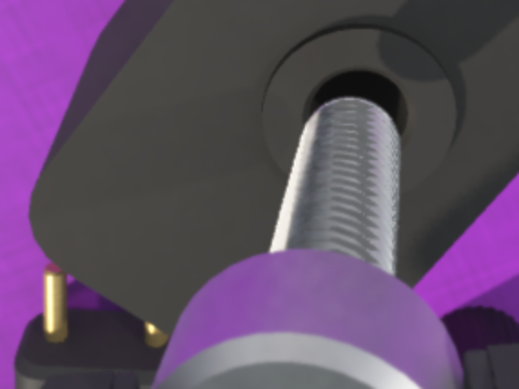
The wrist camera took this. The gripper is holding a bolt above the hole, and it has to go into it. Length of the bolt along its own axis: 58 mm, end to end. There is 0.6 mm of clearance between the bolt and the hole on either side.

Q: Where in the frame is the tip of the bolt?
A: [351, 141]

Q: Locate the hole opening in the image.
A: [359, 118]

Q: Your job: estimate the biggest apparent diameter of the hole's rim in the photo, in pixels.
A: 99 px

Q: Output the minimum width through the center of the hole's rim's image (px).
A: 89 px

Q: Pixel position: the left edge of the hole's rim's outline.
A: [310, 125]

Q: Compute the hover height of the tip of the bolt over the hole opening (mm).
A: 10.9 mm

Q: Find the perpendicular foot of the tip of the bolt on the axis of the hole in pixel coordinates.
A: [366, 162]

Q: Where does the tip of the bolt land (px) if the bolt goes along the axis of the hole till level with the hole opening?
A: [345, 99]

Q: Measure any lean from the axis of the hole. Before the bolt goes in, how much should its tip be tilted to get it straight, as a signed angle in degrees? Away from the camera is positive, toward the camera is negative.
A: -7°

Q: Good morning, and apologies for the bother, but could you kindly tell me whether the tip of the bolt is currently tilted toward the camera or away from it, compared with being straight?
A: Away

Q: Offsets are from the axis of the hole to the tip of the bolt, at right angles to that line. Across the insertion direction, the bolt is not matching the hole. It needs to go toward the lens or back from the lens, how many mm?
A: Back from the lens, 3.0 mm.

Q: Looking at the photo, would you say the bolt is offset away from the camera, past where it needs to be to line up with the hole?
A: No

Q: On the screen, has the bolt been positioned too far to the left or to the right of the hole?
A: It has been positioned too far to the left.

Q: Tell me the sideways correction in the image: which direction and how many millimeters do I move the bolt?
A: Right, 1.4 mm
